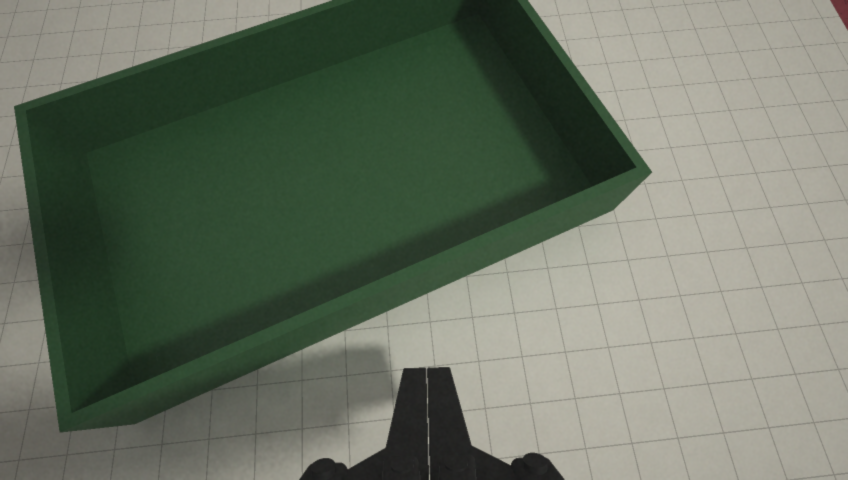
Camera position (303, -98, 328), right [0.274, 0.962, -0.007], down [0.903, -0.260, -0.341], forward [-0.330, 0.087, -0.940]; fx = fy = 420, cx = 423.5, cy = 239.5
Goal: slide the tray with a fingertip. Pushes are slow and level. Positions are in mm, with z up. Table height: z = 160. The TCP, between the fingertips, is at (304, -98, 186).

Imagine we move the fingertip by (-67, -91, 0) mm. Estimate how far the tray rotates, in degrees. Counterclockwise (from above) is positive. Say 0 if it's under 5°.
-23
